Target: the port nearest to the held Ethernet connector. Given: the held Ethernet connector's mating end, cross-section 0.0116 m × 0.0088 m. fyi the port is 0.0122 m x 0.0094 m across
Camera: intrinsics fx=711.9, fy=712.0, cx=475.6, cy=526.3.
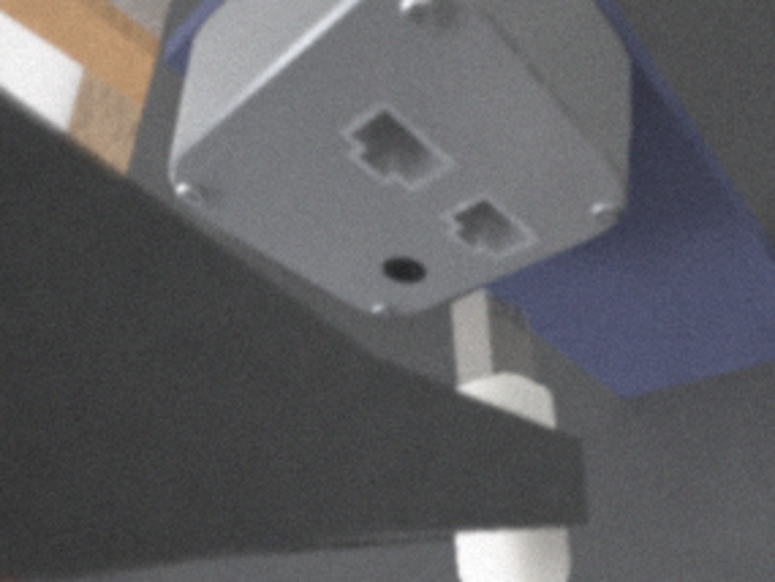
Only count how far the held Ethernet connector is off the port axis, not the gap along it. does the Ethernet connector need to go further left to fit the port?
yes
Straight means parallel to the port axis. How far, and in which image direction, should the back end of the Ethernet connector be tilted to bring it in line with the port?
8° to the left
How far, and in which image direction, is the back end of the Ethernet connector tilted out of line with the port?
8° to the right
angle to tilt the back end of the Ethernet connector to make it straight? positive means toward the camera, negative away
+2°
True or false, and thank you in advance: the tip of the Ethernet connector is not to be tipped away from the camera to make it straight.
False
